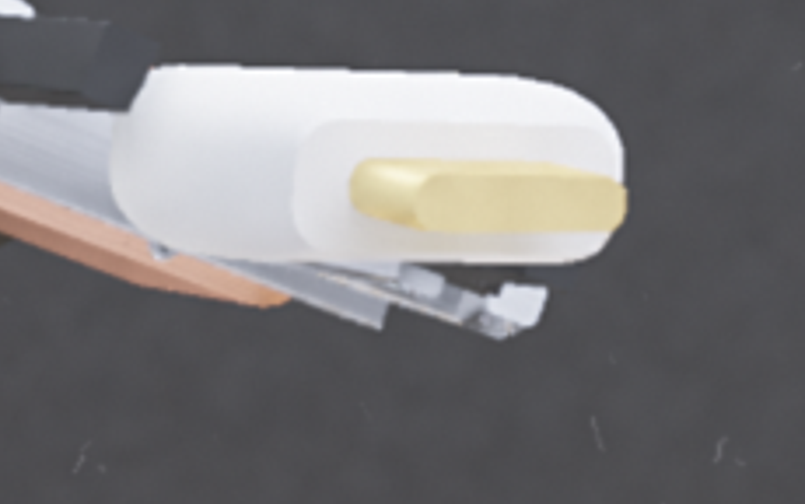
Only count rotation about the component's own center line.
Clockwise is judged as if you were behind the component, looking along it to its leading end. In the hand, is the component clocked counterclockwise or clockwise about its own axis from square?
clockwise
